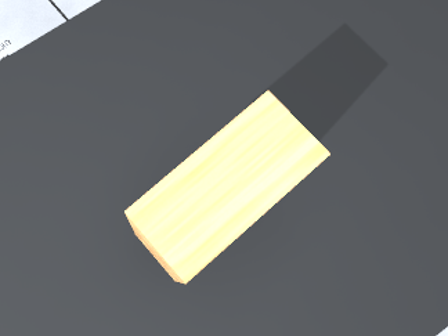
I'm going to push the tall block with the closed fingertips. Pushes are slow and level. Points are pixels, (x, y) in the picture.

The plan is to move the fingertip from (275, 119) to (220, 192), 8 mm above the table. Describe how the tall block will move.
It slides along with almost no turn.

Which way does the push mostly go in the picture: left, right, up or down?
down
